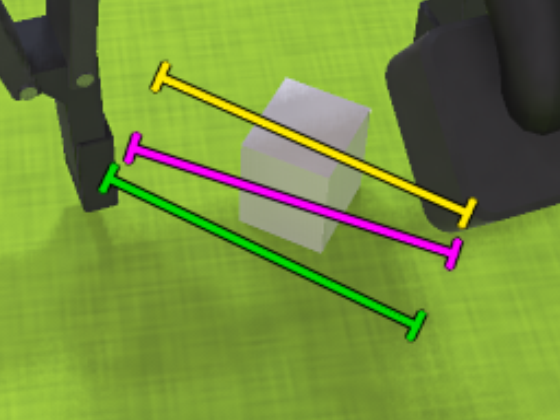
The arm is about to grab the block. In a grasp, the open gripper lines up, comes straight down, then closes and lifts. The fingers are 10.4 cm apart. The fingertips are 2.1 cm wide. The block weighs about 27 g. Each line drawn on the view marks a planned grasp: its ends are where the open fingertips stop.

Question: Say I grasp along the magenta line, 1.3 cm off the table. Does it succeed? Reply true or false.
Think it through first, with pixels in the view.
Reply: Open fingertips: [132, 148] and [453, 253]
Way in: clear.
The fingers overlap it by 2.2 cm from their tips.
Width at the pads: 2.8 cm
Once gripped, the pads press on it head-on.
Weight: about 27 g
Center of mass: [303, 165], 1.1 cm horizontally from the middle of where it's gripped
The pads can hold that.
Answer: true
